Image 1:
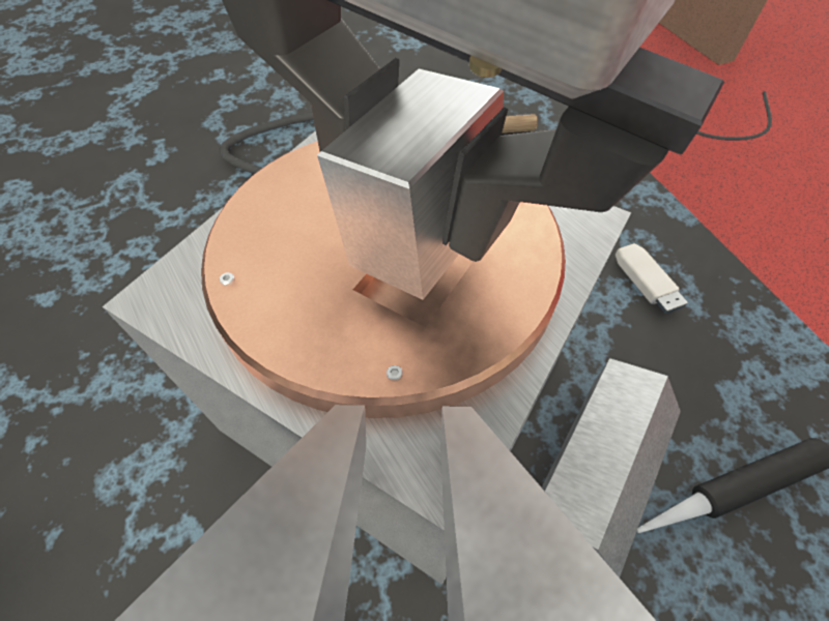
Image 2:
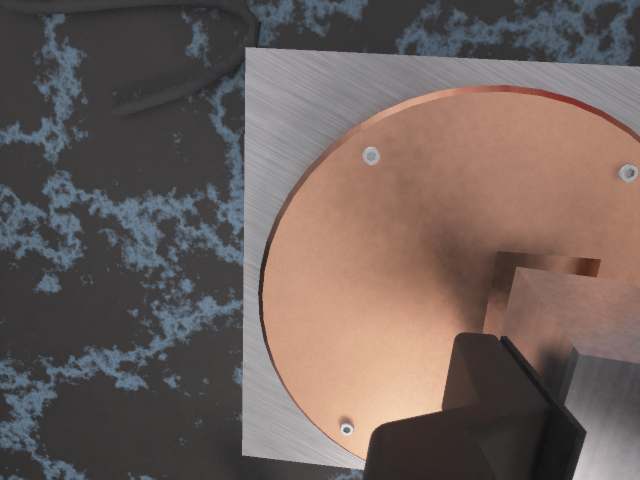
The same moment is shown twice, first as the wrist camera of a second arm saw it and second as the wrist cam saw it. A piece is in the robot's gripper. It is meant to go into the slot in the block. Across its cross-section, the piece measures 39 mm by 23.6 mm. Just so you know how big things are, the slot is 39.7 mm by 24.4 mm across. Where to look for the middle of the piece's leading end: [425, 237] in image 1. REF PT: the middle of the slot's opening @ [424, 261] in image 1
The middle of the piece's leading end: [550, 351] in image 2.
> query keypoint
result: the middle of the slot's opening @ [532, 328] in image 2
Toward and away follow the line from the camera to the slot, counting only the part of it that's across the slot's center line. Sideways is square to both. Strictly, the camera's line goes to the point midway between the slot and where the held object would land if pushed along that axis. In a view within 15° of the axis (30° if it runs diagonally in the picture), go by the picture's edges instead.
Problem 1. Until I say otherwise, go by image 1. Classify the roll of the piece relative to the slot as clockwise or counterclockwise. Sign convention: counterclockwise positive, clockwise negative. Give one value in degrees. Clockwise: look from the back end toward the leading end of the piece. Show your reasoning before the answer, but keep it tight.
Across its leading end, its midline runs from [393, 224] to [459, 251]
Matched to the slot, that would run from [392, 225] to [460, 250]
So it's rolled about 2° clockwise
Final answer: -2
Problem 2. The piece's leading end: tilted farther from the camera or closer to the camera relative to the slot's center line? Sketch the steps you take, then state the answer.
Leading end at [425, 237]
30 mm back along its center line: [416, 142]
If it were straight, that would be at [427, 145]
The difference has a component of 3.2 px farther from the camera
At about 2.74 px/mm, that's 3.2 / 2.74 = 1.2 mm
Its back end leans asin(1.2 / 30) = 2° that way, so its leading end points closer to the camera
Final answer: closer
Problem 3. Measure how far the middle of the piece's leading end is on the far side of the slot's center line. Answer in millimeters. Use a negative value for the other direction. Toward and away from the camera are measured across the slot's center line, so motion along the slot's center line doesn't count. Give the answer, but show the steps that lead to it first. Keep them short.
Image 1: leading end at [425, 237], slot at [424, 261]
Image 2: leading end at [550, 351], slot at [532, 328]
Let g be the gap along the axis, d the offset away from image 1's camera, and s the offset to the right in image 1
s ≈ 0.1 mm
In image 1 it looks 6.7 mm out along the axis: 0.65 g + 0.76 d = 6.7
In image 2 it looks 6.1 mm out along the axis: 0.55 g - 0.81 d + 0.19 s = 6.1
Solving: g = 10.6 mm, d = -0.3 mm
Final answer: -0.3
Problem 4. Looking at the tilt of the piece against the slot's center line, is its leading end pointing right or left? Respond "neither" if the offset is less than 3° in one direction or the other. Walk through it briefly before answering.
Leading end at [425, 237]
30 mm back along its center line: [416, 142]
If it were straight, that would be at [427, 145]
The difference has a component of 11.2 px left
At about 4.39 px/mm, that's 11.2 / 4.39 = 2.6 mm
Its back end leans asin(2.6 / 30) = 5° that way, so its leading end points right
Final answer: right
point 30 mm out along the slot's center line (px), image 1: [426, 181]
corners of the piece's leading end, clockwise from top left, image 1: [428, 186], [492, 209], [422, 298], [353, 266]
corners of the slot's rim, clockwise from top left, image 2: [497, 250], [601, 259], [565, 400], [472, 390]
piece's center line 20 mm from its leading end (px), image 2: [584, 406]
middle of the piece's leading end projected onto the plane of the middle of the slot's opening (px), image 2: [533, 329]
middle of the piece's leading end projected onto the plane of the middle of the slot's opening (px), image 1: [425, 262]
